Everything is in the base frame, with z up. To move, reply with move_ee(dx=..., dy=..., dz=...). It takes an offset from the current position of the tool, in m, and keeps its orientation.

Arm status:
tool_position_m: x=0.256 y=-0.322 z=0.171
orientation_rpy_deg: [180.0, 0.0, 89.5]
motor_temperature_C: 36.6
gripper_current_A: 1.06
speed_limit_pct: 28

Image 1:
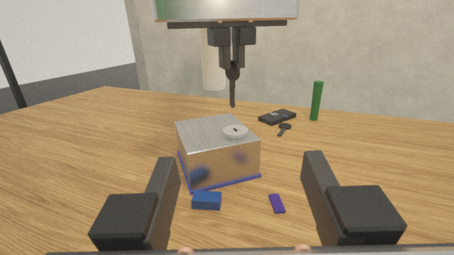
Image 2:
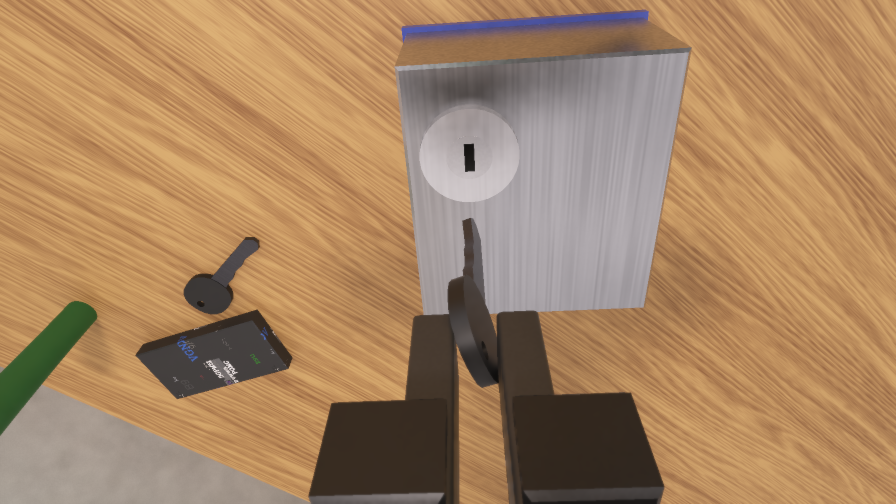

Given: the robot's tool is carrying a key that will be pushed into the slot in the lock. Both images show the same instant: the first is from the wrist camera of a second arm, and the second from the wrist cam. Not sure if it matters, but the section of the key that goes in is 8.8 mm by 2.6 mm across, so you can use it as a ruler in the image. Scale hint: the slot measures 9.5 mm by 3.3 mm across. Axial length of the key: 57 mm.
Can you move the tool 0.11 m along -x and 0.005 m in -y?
move_ee(dx=-0.110, dy=-0.005, dz=0.000)
